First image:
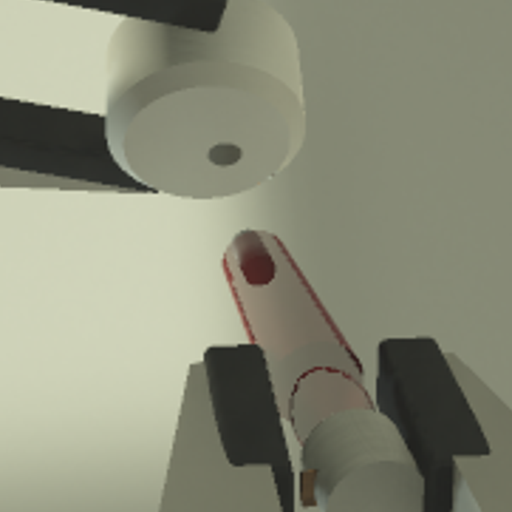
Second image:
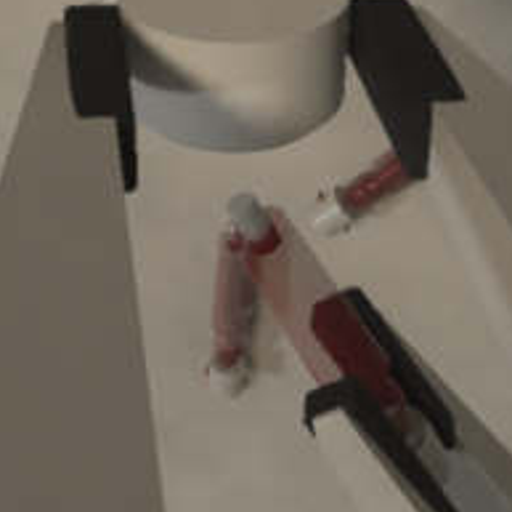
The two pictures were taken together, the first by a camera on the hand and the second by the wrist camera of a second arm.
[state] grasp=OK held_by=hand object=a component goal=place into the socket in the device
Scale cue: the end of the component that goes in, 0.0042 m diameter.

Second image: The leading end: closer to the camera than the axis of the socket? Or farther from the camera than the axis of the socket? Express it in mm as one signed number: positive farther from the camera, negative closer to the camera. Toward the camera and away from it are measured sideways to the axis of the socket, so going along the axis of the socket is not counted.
1
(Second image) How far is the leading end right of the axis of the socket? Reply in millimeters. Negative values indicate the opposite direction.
3
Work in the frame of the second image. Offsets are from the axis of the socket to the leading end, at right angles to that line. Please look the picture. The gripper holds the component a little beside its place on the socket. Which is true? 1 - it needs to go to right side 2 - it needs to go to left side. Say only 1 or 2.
2
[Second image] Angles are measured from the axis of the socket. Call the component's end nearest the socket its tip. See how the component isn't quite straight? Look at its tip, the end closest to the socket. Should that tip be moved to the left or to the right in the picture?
Right
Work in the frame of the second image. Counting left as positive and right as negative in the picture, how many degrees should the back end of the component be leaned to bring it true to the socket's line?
28°
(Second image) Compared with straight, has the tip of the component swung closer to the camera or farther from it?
closer
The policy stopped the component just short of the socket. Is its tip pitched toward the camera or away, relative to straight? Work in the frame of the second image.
Its tip is pitched toward the camera.
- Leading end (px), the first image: (246, 243)
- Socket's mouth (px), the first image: (224, 154)
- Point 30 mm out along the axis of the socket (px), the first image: (237, 332)
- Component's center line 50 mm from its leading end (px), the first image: (348, 448)
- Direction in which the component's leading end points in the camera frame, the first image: [-0.17, -0.48, 0.86]
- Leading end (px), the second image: (240, 202)
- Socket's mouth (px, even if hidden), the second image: (217, 91)
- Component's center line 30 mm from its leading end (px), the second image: (334, 345)
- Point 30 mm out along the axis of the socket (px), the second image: (216, 280)
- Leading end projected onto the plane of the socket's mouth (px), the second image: (241, 86)
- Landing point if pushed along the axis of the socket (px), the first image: (238, 140)
